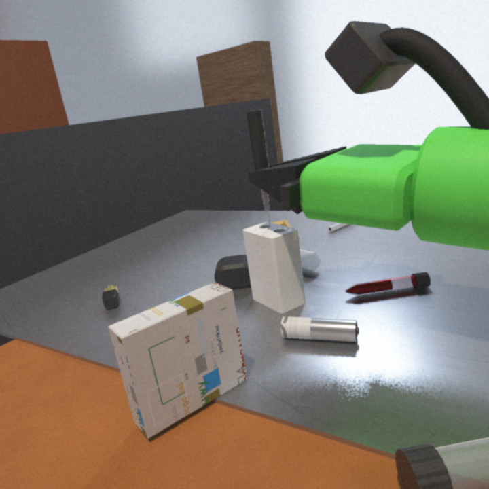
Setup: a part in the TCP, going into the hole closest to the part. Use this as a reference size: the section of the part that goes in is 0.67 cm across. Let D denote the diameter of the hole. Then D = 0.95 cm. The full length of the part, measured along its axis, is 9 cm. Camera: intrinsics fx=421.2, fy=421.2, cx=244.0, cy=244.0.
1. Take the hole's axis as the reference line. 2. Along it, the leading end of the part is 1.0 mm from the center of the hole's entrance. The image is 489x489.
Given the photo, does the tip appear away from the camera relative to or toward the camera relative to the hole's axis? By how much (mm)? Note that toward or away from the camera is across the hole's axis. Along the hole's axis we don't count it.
Unclear from this view: somewhere between 9 mm toward and 4 mm away. I'd look again from closer, or from another side.

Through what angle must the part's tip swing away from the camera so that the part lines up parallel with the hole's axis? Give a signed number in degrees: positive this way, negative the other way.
+1
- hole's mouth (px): x=264, y=226
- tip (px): x=269, y=226
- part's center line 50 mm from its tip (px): x=261, y=163
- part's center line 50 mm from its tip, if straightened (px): x=261, y=163
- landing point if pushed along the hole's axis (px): x=269, y=227
